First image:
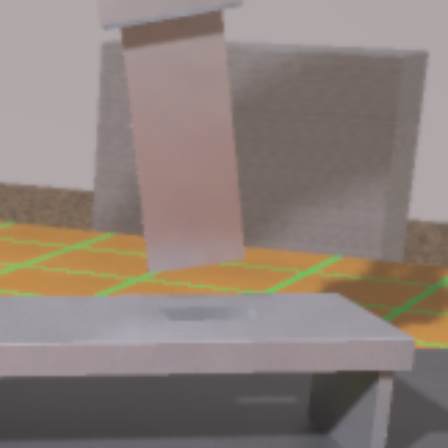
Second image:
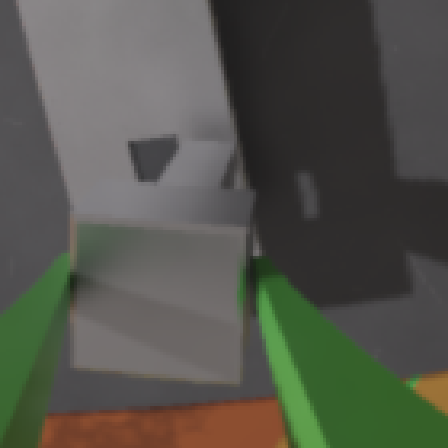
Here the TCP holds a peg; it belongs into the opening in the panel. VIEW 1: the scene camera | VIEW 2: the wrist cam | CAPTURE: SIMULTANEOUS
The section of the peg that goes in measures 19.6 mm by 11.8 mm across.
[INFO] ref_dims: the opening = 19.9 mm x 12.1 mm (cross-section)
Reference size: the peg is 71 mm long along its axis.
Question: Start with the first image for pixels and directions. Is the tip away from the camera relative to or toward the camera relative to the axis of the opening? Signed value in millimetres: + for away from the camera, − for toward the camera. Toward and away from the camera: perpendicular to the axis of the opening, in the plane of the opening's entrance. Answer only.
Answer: +12.1

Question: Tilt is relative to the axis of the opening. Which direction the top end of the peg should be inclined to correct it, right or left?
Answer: It should be inclined to the right.

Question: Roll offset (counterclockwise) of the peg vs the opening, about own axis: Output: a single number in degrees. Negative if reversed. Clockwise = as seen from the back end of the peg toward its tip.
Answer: -12

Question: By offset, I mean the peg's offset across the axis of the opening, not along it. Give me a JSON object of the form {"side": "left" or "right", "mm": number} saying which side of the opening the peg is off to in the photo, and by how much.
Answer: {"side": "left", "mm": 4.0}

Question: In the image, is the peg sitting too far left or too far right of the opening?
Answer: Left

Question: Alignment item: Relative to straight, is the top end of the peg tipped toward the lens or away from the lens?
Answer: The top end is tipped 3° toward the lens.

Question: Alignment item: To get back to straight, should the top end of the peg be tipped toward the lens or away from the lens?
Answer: The top end should be tipped 3° away from the lens.
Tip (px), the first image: (195, 260)
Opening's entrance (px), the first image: (211, 313)
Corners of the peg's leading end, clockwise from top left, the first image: (147, 261), (240, 247), (245, 258), (149, 273)
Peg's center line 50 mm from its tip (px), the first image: (169, 7)
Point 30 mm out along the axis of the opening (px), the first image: (223, 161)
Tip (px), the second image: (209, 182)
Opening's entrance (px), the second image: (160, 175)
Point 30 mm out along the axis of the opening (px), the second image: (141, 236)
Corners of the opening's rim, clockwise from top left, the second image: (127, 141), (176, 134), (193, 208), (145, 214)
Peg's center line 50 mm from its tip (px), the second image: (175, 258)
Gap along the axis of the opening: 8.5 mm
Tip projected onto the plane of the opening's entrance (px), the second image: (212, 166)
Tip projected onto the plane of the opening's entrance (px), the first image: (192, 300)

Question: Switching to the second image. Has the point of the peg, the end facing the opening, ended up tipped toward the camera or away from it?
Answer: Away from it

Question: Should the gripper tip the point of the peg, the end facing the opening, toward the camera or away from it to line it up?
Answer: Toward the camera
